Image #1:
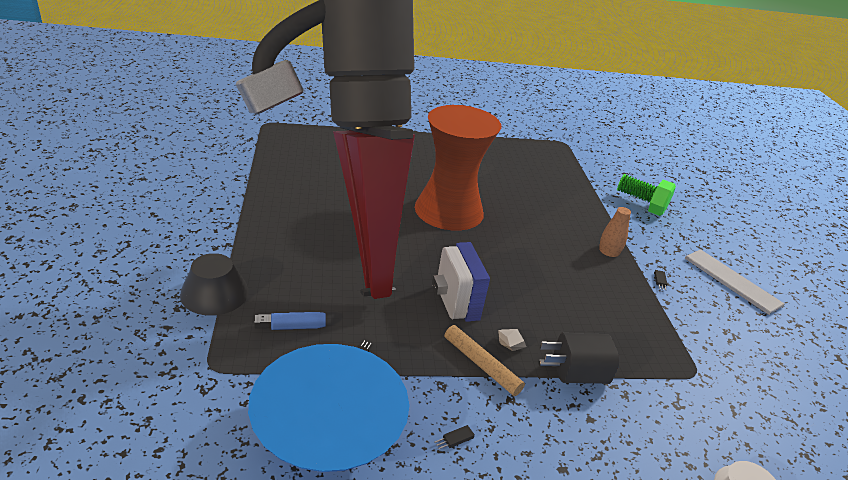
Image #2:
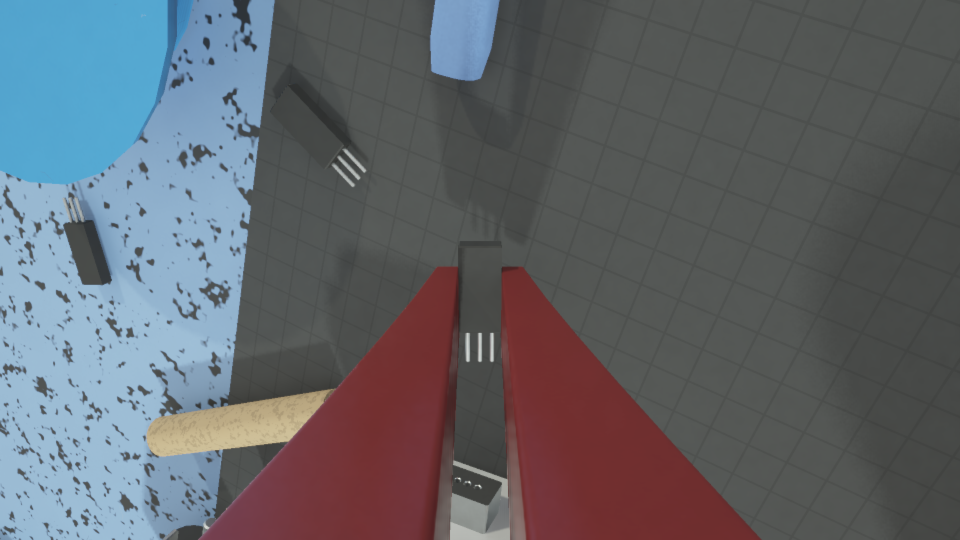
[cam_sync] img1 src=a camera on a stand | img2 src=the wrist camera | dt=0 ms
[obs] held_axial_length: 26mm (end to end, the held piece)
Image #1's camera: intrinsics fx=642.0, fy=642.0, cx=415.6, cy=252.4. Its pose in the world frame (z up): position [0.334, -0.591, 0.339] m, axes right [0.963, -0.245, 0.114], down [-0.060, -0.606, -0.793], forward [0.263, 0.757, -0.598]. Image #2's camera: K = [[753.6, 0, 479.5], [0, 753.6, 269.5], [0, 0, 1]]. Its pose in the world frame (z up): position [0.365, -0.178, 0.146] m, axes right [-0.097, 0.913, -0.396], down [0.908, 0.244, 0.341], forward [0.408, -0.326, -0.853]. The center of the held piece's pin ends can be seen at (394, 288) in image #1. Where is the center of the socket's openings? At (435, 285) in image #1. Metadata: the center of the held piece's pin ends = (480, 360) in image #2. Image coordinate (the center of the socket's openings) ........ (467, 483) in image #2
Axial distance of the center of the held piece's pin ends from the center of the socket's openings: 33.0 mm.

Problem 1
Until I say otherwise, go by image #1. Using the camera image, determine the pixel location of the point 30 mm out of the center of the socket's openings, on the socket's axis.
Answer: (398, 288)

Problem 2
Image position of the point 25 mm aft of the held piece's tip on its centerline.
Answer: (363, 292)

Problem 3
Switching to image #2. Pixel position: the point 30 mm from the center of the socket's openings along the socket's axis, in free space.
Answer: (479, 372)

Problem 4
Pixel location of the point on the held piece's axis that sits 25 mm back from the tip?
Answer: (480, 249)

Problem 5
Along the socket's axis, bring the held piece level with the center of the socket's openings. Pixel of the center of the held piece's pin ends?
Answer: (467, 484)

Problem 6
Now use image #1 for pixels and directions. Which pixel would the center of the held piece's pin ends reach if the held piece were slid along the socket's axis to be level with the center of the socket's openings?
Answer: (435, 284)

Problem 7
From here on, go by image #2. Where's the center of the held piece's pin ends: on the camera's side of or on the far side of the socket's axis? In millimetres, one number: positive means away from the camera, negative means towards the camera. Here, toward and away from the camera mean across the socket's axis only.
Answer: -0.1

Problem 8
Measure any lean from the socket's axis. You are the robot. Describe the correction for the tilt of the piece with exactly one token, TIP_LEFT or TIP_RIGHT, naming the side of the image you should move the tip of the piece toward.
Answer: TIP_LEFT

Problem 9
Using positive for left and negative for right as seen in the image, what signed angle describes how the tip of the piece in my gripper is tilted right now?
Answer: -5°

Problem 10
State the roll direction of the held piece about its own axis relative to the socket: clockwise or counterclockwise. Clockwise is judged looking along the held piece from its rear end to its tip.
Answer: counterclockwise
